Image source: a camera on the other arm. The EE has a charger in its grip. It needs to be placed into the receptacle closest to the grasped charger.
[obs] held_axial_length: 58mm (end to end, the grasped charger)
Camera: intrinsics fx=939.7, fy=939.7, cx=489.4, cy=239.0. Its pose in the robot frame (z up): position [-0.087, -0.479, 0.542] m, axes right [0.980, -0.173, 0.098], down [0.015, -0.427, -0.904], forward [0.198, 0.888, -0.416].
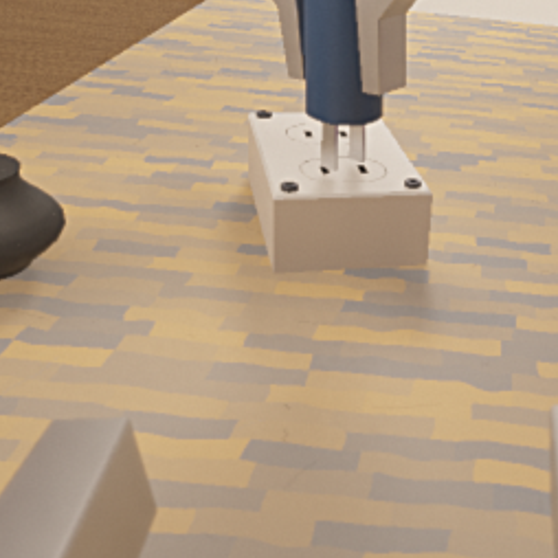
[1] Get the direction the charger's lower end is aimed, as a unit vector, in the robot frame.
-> [0.02, 0.00, -1.00]
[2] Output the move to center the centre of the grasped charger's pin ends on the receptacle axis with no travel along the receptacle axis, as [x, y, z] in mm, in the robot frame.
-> [0.2, 0.0, 0.0]
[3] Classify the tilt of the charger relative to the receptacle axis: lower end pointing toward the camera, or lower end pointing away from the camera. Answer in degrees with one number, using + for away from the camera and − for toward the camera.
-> 0
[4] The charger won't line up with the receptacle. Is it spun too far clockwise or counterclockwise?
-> It's spun 35° too far counterclockwise.
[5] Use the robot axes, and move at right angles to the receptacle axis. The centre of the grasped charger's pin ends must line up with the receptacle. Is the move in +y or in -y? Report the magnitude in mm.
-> 0 mm
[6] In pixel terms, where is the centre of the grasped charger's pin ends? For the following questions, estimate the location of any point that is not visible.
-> (343, 164)
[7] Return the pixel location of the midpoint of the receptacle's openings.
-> (343, 169)
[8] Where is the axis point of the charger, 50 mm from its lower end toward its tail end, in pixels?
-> (345, 14)
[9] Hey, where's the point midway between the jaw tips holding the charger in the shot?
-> (346, 81)
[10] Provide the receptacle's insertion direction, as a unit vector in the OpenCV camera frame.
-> [-0.10, 0.90, 0.42]
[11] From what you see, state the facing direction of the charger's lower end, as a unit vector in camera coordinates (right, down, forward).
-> [-0.08, 0.91, 0.42]
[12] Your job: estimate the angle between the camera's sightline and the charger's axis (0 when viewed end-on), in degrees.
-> 69°
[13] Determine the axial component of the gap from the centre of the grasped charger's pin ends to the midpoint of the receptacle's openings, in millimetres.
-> 2 mm
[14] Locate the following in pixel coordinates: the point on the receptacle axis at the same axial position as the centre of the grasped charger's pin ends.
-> (344, 164)
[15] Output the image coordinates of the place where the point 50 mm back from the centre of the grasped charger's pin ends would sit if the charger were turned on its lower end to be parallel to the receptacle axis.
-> (348, 14)
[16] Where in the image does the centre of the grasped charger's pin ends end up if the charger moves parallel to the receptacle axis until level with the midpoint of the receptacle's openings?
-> (343, 169)
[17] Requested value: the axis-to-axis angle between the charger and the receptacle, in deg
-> 1°
